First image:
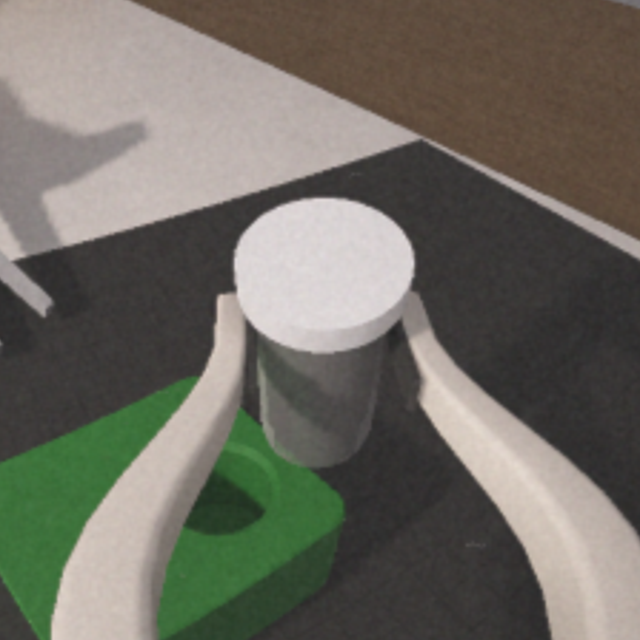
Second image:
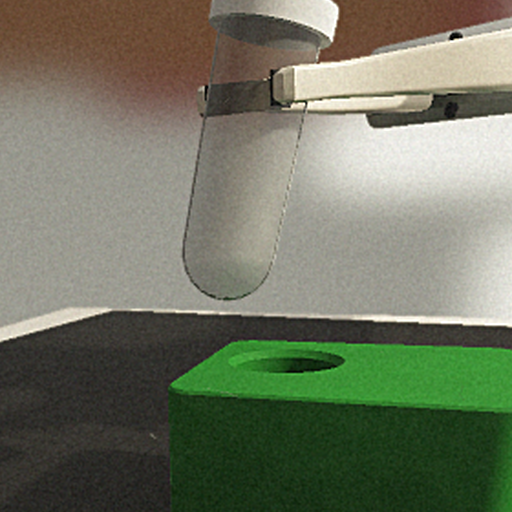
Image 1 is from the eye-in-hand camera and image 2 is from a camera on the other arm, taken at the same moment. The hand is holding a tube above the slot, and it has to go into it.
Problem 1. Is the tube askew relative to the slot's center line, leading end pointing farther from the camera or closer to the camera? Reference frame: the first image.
Farther
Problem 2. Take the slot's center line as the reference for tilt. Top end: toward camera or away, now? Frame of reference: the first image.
toward
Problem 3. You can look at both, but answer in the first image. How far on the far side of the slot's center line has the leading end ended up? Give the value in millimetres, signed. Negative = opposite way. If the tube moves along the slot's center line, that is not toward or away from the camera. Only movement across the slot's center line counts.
7.8
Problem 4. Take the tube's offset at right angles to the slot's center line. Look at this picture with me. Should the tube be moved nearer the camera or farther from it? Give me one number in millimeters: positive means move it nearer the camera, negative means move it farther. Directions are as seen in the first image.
+7.8 mm
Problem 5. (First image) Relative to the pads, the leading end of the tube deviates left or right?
Right
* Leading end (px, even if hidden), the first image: (315, 439)
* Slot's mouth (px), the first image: (219, 486)
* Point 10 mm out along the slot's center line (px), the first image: (219, 466)
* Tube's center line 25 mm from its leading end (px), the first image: (318, 393)
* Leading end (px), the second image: (219, 299)
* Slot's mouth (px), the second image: (286, 360)
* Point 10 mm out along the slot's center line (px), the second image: (287, 324)
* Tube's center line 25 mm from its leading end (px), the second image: (236, 207)
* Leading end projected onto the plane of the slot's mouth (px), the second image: (219, 350)
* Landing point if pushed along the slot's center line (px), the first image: (310, 470)
